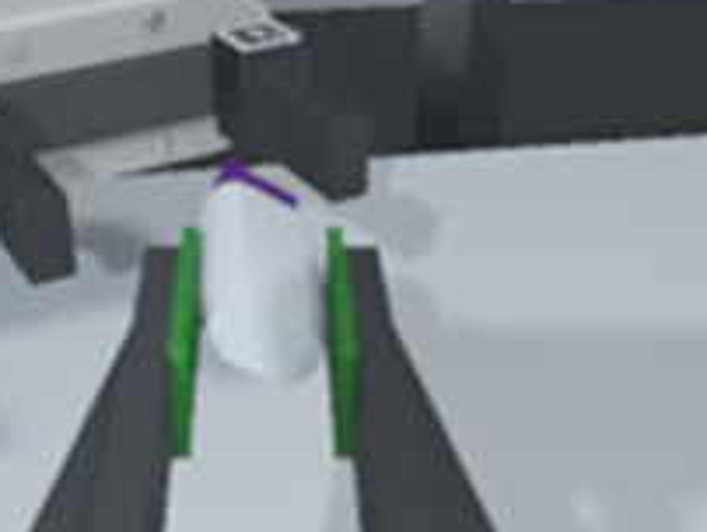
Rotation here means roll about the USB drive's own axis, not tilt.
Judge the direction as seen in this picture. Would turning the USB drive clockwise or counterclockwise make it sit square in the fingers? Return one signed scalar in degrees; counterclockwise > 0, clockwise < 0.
30

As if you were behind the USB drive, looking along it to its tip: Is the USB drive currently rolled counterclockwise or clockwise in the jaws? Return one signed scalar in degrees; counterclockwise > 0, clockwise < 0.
-30

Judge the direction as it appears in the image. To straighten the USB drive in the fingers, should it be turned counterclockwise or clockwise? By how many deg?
Counterclockwise, 30°
